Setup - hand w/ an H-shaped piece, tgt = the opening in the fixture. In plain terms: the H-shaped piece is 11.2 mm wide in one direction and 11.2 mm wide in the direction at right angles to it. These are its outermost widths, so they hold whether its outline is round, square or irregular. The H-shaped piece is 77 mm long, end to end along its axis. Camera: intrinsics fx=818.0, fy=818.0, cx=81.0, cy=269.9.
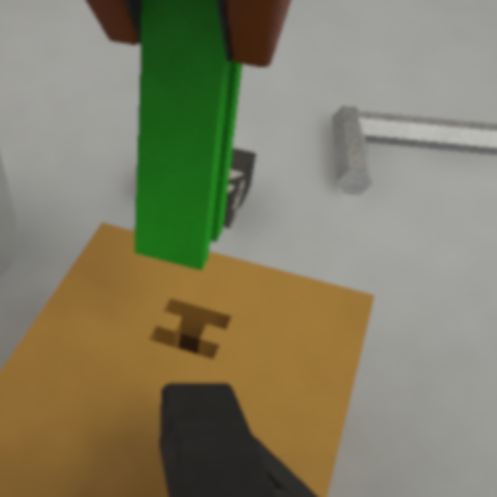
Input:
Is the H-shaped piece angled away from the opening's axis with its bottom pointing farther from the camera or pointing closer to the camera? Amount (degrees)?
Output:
0°
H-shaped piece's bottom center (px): (179,241)
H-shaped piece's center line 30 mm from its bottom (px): (192,69)
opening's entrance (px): (191,327)
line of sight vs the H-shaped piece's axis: 52°
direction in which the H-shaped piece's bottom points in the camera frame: [0.02, 0.76, 0.64]
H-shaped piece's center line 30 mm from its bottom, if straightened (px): (197,70)
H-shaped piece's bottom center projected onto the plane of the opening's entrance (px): (170,322)
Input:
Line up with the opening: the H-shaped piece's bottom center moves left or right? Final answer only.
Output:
right
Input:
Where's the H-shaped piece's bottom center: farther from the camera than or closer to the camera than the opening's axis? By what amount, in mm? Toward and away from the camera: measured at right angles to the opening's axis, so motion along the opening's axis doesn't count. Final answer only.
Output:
farther, 0.7 mm
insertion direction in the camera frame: [-0.01, 0.76, 0.65]
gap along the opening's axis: 18.0 mm
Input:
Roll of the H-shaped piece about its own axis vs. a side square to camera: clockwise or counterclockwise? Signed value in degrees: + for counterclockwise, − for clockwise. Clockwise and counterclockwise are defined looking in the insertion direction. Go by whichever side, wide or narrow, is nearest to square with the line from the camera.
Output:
-16
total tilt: 1°
